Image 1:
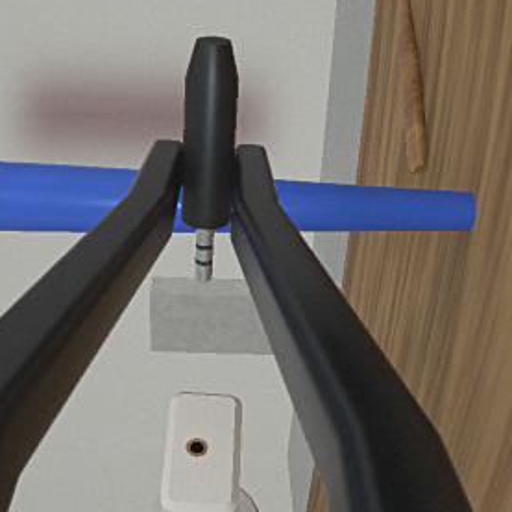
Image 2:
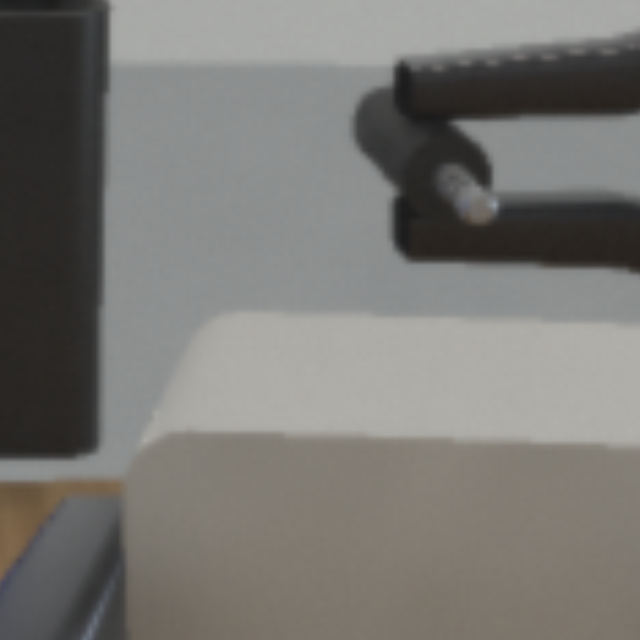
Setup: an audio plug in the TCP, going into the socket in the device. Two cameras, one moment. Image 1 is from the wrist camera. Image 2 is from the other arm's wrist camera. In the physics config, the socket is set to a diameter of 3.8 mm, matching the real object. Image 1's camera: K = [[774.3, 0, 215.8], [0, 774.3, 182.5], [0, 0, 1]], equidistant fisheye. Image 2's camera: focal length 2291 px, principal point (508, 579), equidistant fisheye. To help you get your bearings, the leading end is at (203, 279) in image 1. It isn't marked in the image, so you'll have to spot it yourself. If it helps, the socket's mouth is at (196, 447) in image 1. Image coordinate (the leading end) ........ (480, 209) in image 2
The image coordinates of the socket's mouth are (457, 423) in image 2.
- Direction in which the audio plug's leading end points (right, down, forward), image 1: [-0.04, 0.91, 0.42]
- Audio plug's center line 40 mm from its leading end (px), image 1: (211, 90)
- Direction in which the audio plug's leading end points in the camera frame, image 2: [0.25, 0.38, -0.89]
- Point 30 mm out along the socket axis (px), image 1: (199, 384)
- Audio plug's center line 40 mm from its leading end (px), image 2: (397, 129)
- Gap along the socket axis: 67 mm
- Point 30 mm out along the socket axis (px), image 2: (469, 311)
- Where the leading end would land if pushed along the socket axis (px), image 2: (458, 422)
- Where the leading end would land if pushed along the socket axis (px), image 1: (196, 447)
